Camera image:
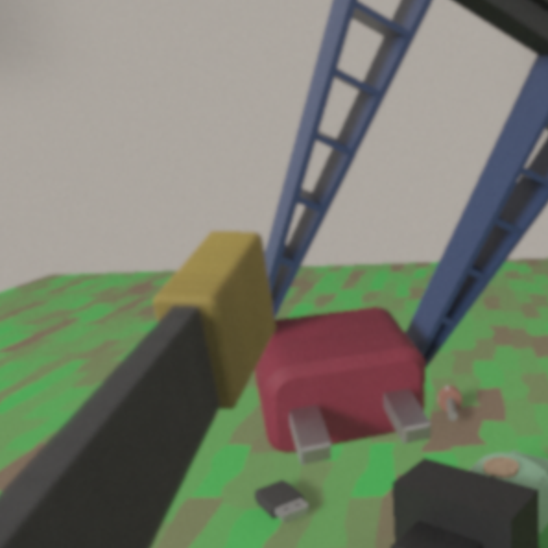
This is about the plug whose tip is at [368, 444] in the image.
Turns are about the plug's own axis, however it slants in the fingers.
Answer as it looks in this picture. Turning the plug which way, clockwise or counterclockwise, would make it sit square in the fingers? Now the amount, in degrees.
27 degrees clockwise
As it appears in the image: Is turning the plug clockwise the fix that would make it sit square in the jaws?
yes
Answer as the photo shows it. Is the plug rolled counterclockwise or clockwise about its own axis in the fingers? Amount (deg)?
27 degrees counterclockwise
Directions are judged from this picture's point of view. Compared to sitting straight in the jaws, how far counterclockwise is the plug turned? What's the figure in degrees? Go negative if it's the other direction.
27
